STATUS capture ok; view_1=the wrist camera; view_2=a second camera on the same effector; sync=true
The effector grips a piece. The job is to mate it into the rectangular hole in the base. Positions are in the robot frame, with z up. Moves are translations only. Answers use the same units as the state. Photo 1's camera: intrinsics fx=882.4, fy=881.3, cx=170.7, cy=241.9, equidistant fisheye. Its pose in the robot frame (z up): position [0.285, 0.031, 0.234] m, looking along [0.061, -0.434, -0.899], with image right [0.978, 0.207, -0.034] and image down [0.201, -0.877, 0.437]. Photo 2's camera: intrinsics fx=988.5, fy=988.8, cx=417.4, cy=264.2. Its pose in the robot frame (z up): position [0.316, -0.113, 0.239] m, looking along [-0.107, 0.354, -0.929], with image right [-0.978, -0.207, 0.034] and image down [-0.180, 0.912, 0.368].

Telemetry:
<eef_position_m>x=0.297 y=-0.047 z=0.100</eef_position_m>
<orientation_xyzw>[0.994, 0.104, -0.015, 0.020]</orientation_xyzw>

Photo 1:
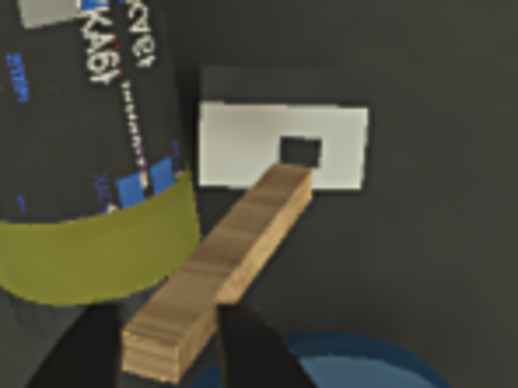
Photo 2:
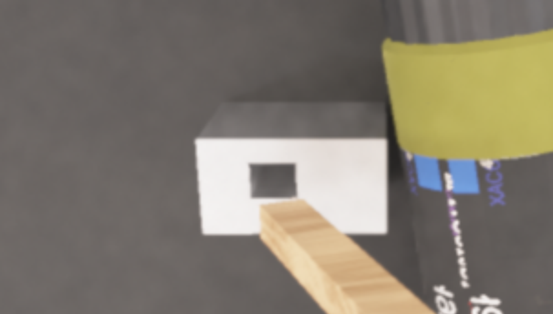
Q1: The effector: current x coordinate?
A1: 0.297
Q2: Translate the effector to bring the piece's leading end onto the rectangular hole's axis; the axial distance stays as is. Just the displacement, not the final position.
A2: x=0.004 y=-0.001 z=0.000
